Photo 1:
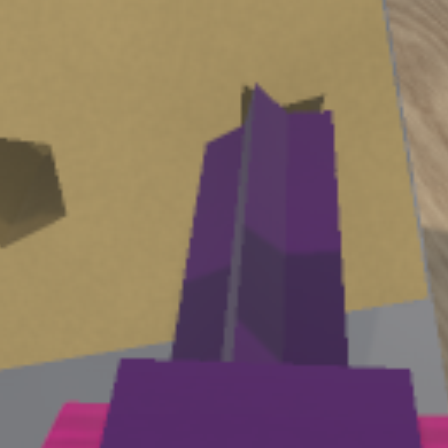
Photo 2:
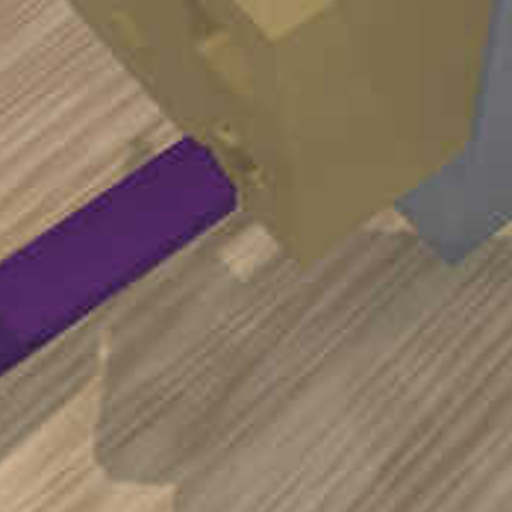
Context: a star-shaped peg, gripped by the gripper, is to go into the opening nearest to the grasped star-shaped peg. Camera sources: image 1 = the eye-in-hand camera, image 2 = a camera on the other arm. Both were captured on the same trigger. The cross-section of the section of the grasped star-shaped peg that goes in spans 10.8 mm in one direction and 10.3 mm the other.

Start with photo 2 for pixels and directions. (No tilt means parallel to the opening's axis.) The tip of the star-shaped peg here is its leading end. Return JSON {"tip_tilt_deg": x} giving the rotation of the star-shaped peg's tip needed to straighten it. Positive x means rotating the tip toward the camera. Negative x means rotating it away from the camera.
{"tip_tilt_deg": -2}
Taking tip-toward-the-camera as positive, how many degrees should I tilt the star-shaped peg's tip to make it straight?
-2 degrees
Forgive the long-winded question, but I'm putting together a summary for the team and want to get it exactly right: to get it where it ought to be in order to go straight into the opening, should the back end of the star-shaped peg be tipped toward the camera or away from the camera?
Toward
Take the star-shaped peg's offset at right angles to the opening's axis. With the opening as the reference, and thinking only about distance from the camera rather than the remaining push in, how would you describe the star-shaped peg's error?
Closer to the camera than the target
